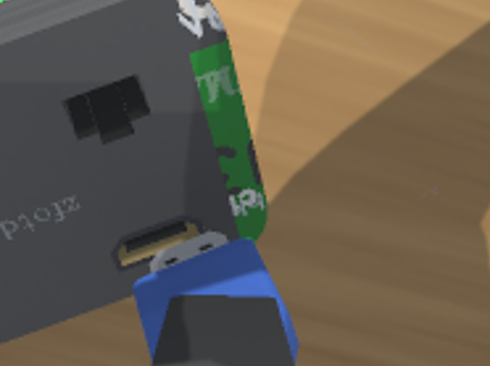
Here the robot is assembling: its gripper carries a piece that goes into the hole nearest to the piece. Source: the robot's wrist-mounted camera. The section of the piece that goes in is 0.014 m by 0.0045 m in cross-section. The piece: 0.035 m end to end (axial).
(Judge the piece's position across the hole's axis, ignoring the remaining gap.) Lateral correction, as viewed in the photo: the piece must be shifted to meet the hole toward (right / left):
Left

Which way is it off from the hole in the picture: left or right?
Right

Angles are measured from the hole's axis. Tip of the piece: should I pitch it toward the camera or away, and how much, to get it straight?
Toward, 5°

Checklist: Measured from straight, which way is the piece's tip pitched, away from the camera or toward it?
The tip is pitched 5° away from the camera.

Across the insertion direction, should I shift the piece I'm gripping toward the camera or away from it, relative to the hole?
I should shift it toward the camera.

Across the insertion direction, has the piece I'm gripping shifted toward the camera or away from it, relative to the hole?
It has shifted away from the camera.

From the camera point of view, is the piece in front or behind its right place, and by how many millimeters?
Behind, 1.9 mm
